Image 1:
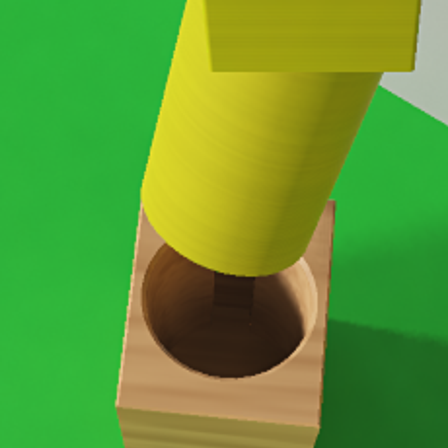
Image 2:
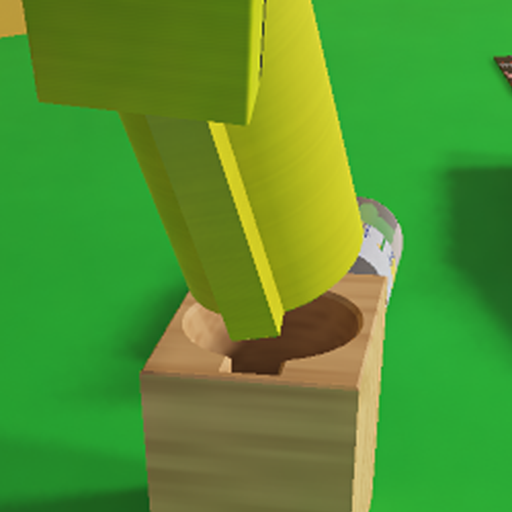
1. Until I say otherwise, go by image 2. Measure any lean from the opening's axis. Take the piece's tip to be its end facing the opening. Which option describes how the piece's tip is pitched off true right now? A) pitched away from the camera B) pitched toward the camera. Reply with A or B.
A

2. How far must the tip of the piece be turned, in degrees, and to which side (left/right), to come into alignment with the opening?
15 degrees, left

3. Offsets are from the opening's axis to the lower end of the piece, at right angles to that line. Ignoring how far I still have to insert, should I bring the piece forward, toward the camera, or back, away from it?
I should bring it back.
